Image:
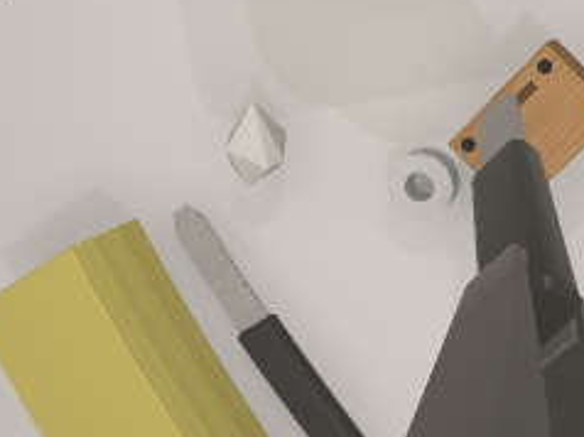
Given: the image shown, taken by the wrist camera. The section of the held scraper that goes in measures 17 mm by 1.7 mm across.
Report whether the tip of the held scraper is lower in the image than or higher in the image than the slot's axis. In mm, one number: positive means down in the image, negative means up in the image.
0.1
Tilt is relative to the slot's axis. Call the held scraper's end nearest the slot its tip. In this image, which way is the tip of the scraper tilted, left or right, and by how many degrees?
Left, 12 degrees
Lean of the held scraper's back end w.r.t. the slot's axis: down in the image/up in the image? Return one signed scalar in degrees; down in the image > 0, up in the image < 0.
11
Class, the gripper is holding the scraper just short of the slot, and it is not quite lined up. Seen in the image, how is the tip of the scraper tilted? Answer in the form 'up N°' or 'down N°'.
up 11°
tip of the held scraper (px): (495, 104)
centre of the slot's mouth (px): (515, 103)
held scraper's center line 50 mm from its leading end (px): (504, 158)
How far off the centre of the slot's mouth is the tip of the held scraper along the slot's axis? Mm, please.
Hard to tell from nearly end-on: roughly 0 to 11 mm. A look from the side would settle it.
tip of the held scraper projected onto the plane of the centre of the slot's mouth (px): (496, 103)
